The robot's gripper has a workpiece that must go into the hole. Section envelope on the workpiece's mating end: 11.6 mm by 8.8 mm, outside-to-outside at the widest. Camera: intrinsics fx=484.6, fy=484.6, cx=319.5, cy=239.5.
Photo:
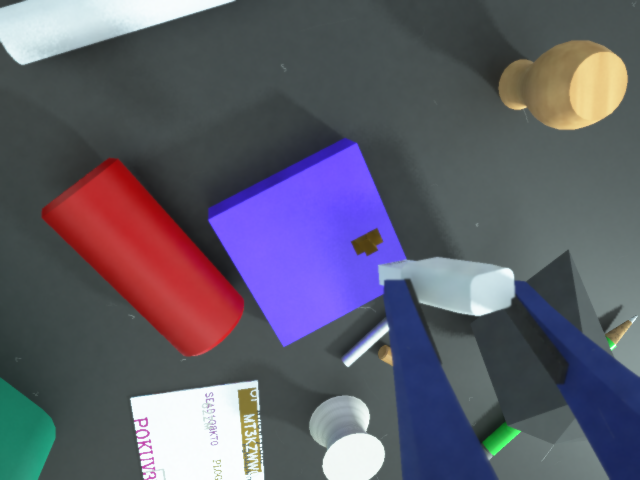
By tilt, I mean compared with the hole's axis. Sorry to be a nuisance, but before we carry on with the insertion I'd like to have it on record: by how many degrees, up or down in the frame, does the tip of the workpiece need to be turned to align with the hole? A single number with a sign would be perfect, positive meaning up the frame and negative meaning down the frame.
+12°
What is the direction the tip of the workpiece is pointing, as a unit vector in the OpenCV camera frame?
[-0.49, -0.07, 0.87]
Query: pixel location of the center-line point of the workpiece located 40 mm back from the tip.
(486, 290)
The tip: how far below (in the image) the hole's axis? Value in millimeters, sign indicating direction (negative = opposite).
1.0
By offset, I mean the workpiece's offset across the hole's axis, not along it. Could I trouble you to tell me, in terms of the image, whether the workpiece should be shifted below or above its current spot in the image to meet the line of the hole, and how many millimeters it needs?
Above, 1.0 mm
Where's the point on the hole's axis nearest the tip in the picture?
(393, 268)
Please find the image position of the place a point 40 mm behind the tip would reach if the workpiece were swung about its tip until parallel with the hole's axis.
(445, 329)
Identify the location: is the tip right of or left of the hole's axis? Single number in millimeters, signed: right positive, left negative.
-0.2
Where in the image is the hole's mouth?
(367, 241)
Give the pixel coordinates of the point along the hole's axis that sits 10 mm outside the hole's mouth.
(375, 250)
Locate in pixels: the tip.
(392, 271)
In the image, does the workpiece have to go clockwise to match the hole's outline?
No.
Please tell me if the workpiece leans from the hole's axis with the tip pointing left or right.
left
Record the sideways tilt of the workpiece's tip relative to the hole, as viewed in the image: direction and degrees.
Left, 18°
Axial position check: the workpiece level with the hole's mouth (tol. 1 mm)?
no
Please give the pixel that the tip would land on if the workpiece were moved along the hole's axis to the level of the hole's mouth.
(366, 244)
